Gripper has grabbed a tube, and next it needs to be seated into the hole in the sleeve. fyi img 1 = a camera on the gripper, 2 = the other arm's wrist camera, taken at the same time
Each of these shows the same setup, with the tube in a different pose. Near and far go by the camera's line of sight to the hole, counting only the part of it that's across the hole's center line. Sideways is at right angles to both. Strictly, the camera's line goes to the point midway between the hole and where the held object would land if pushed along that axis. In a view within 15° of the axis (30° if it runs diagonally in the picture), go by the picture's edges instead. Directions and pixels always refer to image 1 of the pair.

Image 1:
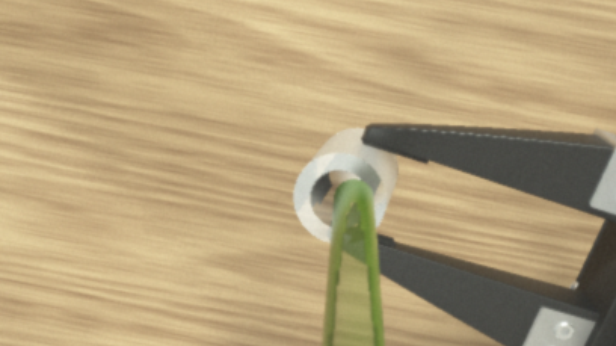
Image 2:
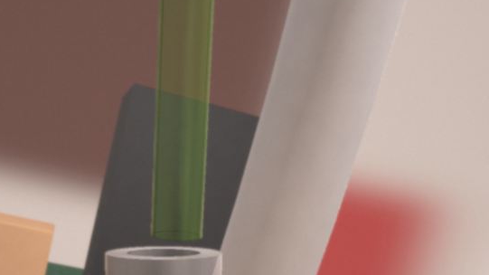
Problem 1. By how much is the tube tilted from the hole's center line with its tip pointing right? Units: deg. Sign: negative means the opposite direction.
-7
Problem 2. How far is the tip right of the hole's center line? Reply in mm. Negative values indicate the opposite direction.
2.8
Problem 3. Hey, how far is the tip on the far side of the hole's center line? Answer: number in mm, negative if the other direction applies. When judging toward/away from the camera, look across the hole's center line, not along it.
-2.9
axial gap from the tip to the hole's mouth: 3.5 mm

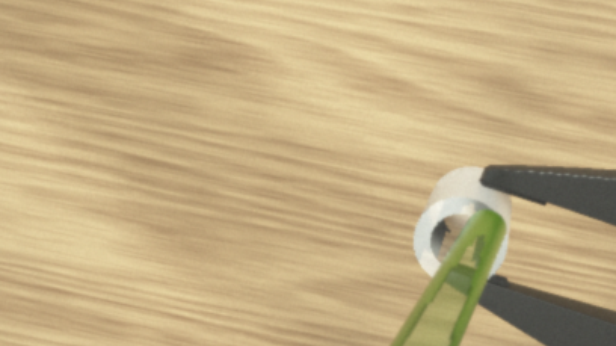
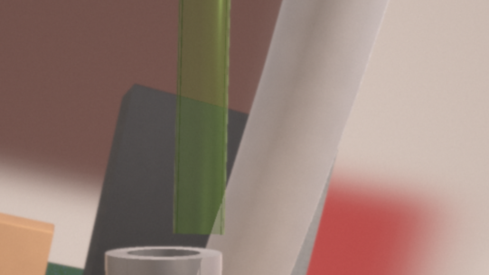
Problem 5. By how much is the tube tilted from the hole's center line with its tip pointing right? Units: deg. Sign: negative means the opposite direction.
4
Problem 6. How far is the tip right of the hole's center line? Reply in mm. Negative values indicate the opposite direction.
5.2
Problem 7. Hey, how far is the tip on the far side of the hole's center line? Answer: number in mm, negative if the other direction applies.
-5.8
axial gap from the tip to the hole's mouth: 3.9 mm

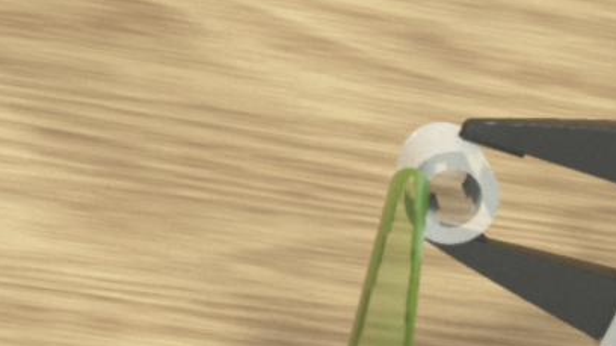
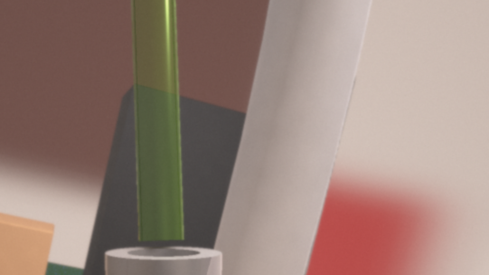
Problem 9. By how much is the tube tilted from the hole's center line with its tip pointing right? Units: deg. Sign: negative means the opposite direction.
6
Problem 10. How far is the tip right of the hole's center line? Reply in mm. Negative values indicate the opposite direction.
-8.8
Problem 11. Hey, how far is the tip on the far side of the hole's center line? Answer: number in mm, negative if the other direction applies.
-5.9
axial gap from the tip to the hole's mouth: 1.4 mm

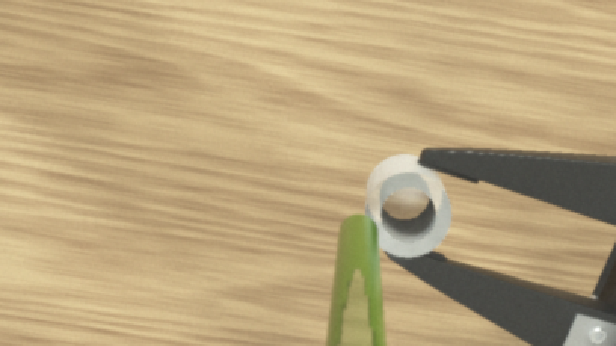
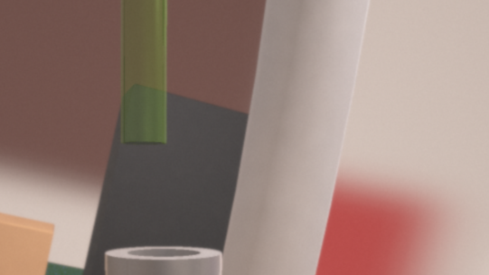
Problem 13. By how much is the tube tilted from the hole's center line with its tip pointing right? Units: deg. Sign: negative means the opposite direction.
-1
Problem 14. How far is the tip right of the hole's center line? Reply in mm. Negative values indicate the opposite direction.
-12.6
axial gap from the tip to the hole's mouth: 22.0 mm

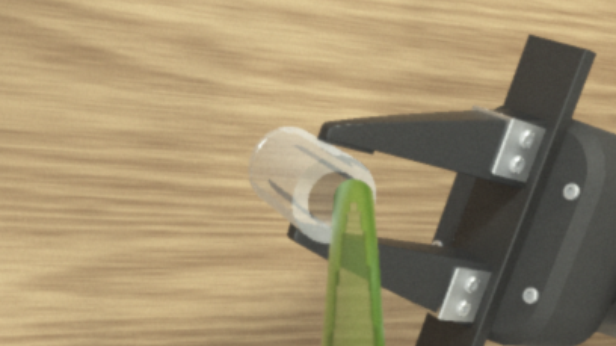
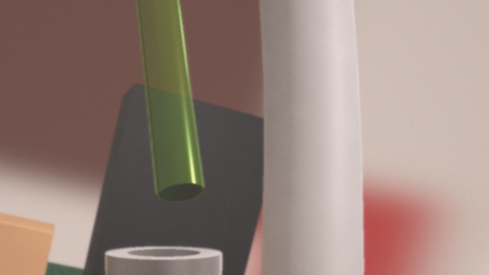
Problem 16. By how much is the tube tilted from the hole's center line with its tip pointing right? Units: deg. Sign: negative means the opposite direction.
24
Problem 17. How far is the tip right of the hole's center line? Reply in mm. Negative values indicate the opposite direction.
0.0
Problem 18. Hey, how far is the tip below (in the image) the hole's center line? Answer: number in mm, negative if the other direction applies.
-3.5
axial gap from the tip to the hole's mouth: 11.5 mm

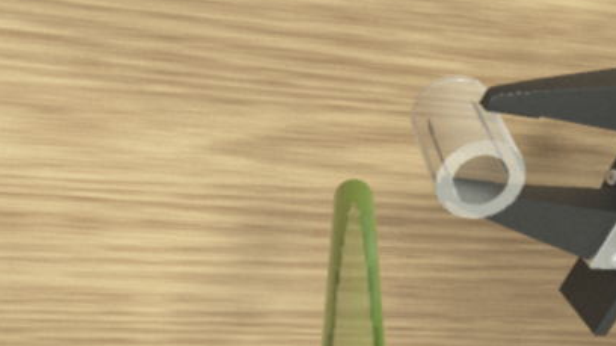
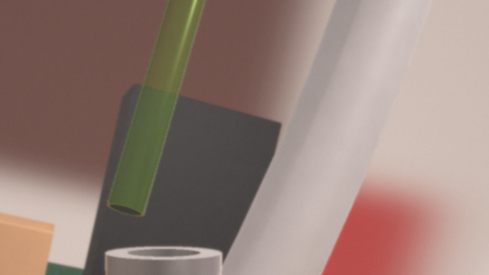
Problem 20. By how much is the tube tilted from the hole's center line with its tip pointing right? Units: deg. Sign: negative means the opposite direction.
1
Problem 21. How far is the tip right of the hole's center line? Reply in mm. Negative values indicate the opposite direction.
-30.1
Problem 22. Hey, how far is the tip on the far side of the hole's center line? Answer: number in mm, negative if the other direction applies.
-12.3
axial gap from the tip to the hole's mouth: 7.2 mm
